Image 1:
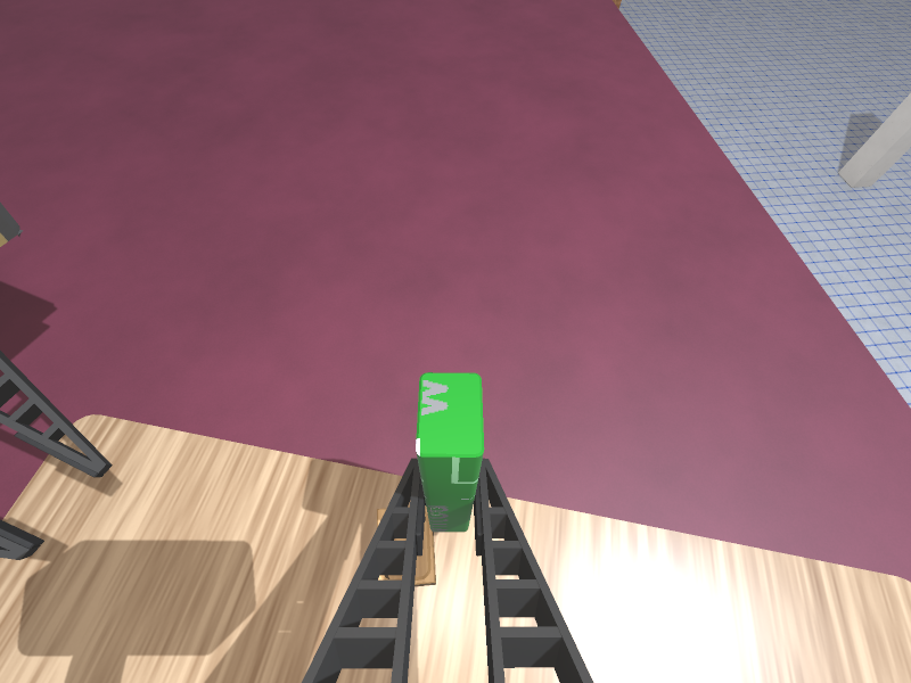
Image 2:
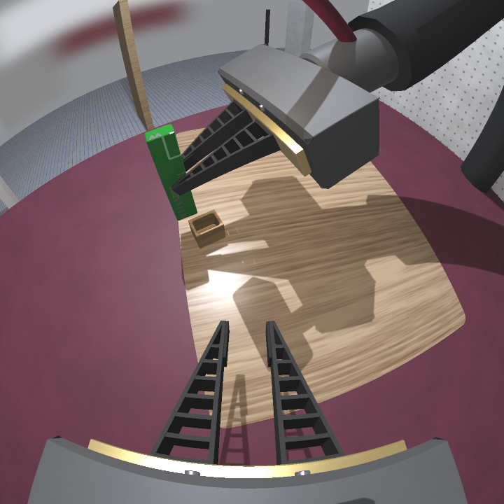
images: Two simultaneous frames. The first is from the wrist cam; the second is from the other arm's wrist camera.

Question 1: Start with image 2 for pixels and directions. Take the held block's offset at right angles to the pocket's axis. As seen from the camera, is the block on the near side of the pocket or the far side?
far

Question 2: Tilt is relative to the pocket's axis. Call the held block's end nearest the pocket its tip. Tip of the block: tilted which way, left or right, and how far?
2.1° to the right

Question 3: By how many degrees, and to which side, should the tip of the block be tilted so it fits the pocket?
2.1° to the left

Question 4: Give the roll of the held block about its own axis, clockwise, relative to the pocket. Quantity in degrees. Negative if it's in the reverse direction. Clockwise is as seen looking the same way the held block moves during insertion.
+4.9
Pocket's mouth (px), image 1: (405, 544)
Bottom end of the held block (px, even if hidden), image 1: (449, 504)
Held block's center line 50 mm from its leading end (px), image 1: (449, 461)
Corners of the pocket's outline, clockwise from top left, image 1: (383, 514), (425, 511), (428, 575), (382, 580)
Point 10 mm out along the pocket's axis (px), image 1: (402, 540)
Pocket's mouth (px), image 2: (205, 222)
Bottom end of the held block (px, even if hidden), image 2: (185, 212)
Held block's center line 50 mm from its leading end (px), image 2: (171, 170)
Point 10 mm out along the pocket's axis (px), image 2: (203, 214)
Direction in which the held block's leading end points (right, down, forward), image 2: [0.01, 0.50, 0.86]
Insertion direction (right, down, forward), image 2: [-0.02, 0.52, 0.85]
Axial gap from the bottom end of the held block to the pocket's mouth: 4 mm
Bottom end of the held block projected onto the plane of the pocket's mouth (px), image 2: (186, 214)
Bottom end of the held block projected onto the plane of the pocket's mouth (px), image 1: (449, 505)
